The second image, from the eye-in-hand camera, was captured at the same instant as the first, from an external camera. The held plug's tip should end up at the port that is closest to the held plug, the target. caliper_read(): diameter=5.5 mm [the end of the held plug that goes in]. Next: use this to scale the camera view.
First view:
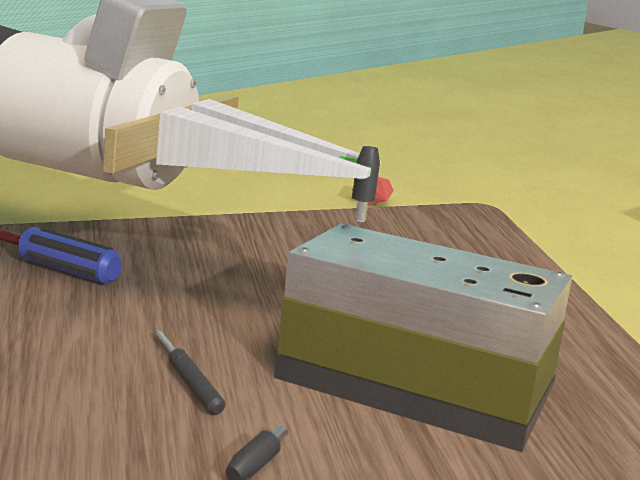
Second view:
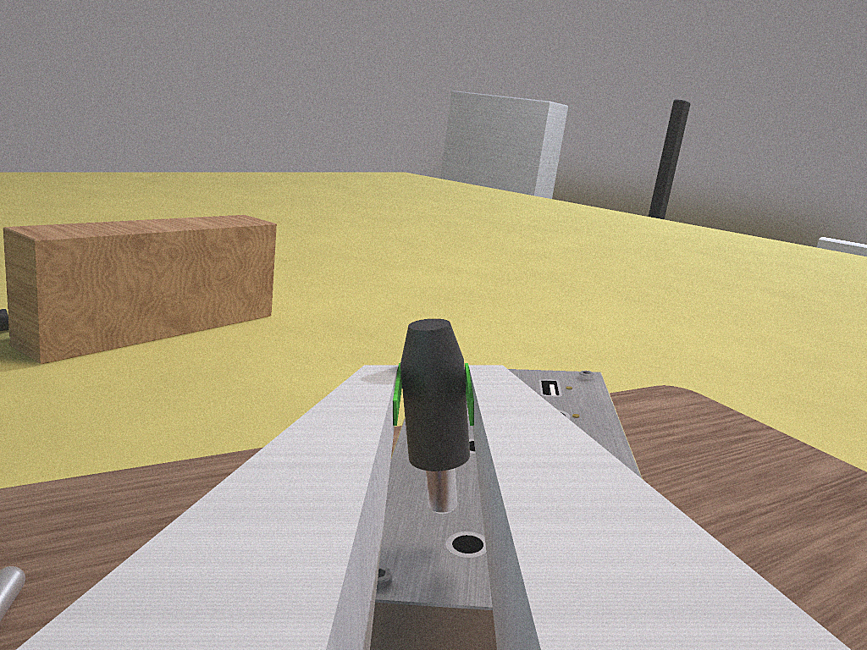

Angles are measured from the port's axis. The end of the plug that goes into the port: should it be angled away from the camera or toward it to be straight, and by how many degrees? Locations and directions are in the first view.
Away from the camera, 4°

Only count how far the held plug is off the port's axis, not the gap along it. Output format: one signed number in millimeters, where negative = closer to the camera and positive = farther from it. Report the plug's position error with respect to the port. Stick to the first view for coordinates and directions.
4.9

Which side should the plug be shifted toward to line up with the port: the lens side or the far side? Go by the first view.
the lens side
